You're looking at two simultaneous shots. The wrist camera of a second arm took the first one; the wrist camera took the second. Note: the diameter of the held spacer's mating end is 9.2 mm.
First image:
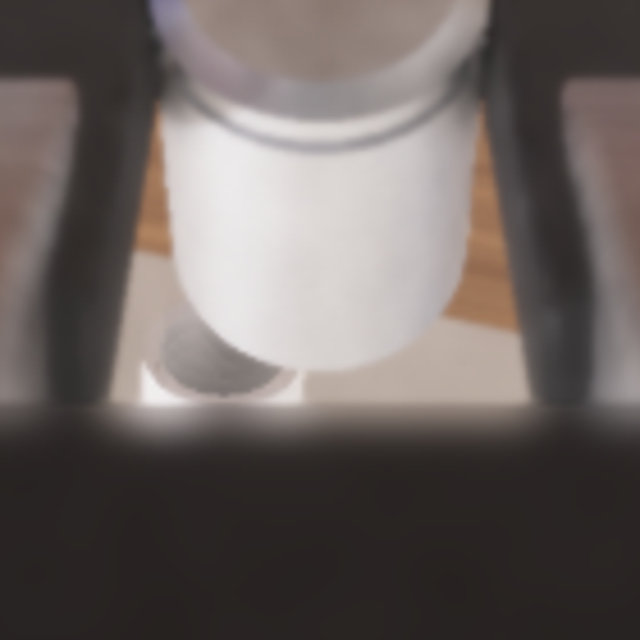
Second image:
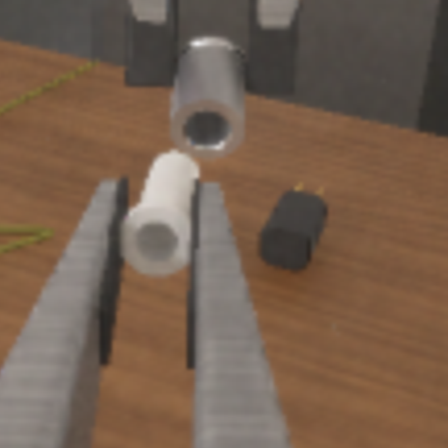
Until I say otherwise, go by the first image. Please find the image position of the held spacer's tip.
[223, 349]

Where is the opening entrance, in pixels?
[320, 233]

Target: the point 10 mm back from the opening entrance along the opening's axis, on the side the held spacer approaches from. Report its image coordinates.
[320, 324]

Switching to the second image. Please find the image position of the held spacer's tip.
[175, 174]

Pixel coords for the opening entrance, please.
[206, 130]

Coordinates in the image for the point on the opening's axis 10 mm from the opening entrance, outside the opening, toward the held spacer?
[204, 162]

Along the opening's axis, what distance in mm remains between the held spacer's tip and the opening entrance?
13.5 mm

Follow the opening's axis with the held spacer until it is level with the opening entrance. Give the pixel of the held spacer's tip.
[179, 130]

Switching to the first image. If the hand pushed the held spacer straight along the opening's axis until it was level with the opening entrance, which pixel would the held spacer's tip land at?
[215, 228]

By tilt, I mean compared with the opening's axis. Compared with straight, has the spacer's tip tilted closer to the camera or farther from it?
Farther from the camera.

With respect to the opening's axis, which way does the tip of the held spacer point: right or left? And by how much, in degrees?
3° right

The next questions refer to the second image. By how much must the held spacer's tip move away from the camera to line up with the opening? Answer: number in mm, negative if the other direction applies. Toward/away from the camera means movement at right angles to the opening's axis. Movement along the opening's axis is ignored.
-0.6
